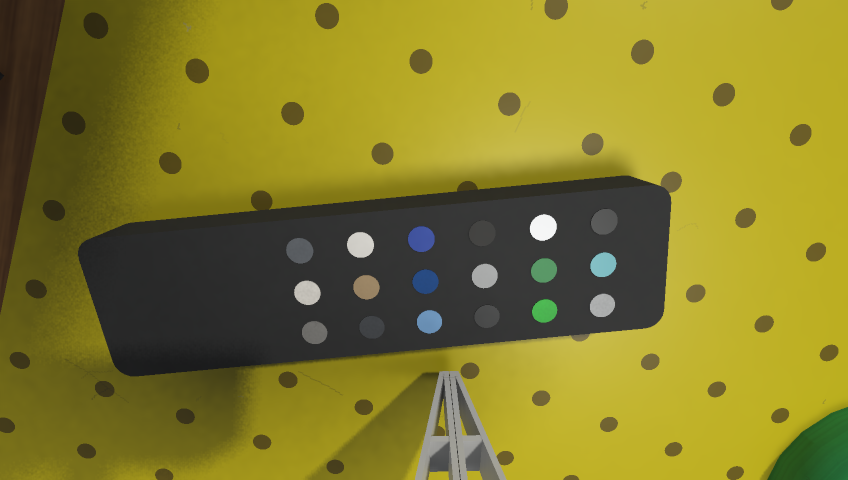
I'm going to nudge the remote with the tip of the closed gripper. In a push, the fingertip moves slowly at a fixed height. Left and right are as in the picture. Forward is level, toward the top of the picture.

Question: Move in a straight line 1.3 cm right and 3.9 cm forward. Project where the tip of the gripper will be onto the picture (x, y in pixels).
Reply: (496, 264)

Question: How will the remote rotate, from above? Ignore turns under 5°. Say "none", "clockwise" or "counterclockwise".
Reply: counterclockwise
